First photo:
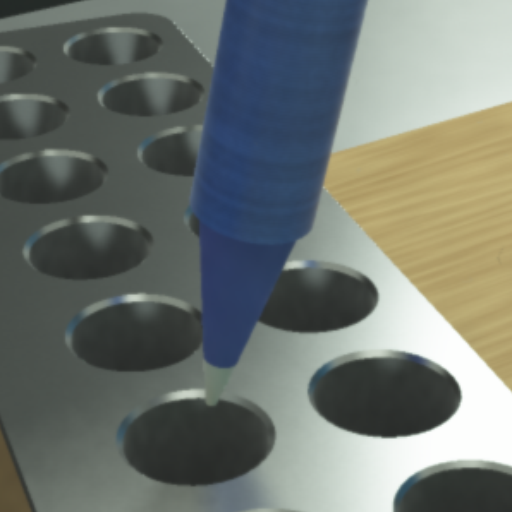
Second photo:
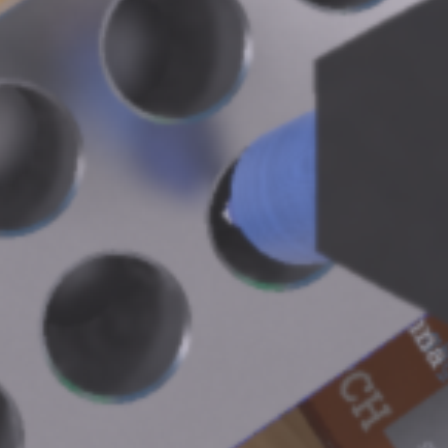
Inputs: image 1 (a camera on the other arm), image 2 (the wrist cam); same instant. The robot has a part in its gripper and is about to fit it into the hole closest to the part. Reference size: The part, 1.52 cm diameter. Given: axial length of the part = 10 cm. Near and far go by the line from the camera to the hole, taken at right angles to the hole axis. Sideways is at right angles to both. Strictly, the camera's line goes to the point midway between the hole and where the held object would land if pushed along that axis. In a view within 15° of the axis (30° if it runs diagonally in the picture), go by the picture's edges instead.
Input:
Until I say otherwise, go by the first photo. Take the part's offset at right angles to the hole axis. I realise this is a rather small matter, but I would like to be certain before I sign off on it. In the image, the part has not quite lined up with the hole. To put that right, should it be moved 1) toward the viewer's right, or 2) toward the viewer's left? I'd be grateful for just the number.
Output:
2
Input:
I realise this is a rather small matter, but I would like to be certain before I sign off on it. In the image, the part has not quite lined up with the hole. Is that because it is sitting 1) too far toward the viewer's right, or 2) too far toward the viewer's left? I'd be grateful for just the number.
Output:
1
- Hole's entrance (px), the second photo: (280, 215)
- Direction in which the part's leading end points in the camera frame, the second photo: [-0.13, 0.13, 0.98]
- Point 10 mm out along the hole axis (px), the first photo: (193, 371)
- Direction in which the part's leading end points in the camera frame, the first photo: [-0.17, 0.80, 0.58]
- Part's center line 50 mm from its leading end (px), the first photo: (285, 54)
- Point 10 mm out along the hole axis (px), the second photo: (305, 225)
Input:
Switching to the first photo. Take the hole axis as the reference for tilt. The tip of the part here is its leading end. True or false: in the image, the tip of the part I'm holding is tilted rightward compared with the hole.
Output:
False
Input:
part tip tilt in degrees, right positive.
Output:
-11
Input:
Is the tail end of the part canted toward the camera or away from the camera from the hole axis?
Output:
Toward
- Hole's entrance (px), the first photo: (195, 435)
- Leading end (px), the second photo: (229, 214)
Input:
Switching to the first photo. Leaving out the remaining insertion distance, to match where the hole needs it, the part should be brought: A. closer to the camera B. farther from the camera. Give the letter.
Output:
A
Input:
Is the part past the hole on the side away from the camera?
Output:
Yes
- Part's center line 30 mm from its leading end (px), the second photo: (300, 193)
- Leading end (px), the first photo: (211, 402)
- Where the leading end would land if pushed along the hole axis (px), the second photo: (229, 213)
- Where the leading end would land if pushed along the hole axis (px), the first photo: (211, 404)
